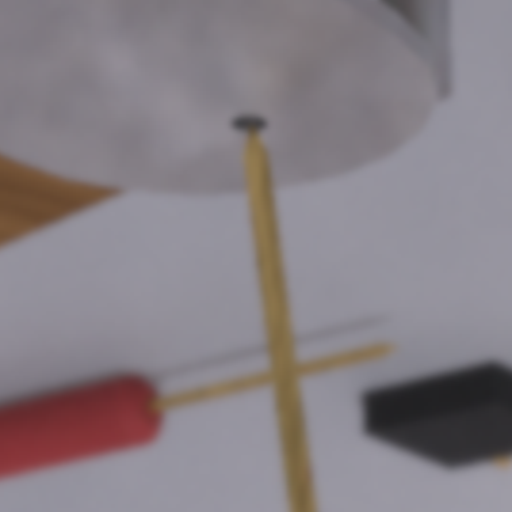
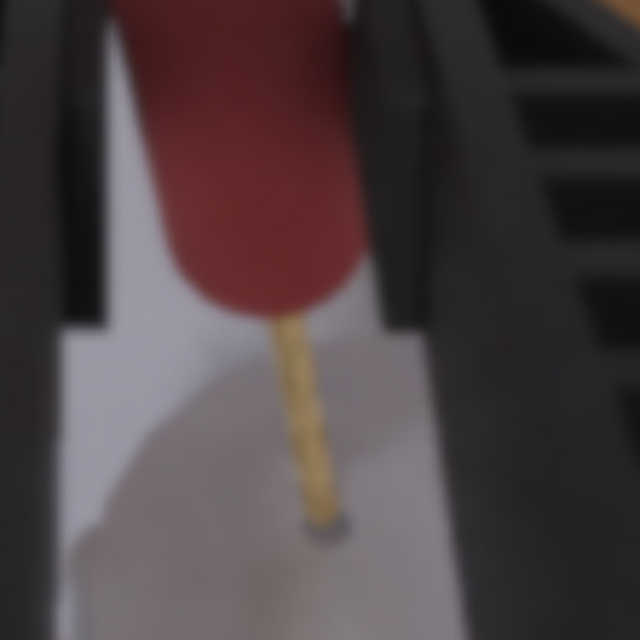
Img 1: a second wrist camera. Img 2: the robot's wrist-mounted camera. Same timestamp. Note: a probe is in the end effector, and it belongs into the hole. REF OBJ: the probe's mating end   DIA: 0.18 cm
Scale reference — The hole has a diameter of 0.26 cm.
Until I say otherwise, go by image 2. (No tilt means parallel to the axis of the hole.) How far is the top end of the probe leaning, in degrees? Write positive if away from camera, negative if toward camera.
-15°

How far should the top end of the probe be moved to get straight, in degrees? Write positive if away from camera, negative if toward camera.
+15°

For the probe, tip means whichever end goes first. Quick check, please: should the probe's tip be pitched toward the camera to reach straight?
Yes

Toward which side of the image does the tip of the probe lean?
Right
